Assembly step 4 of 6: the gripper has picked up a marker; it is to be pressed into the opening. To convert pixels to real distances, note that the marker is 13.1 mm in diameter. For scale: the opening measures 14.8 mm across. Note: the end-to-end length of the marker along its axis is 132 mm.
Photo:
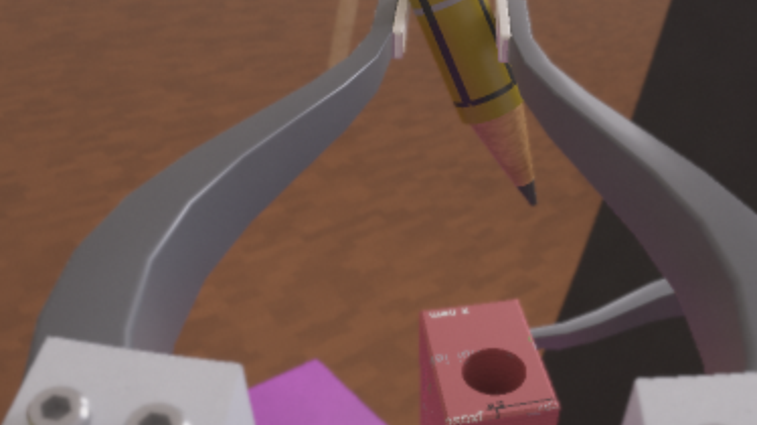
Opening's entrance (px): [494, 371]
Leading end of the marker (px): [534, 204]
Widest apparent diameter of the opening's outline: 65 px
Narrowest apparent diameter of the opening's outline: 47 px
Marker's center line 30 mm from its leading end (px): [476, 67]
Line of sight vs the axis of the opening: 42 degrees
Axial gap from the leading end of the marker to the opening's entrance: 46.1 mm
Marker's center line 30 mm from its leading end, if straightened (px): [545, 66]

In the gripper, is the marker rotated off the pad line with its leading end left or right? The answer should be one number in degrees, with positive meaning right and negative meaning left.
25

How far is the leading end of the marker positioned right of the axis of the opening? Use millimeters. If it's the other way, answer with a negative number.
5.4

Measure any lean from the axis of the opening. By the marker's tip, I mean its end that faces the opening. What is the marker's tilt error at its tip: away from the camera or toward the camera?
The tip is off by 8° toward the camera.

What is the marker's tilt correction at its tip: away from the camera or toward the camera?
The tip needs 8° away from the camera.

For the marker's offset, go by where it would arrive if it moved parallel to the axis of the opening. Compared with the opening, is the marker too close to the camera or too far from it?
Too far

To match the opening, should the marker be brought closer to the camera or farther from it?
Closer

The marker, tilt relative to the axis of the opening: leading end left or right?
Right

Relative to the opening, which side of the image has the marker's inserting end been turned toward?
Right
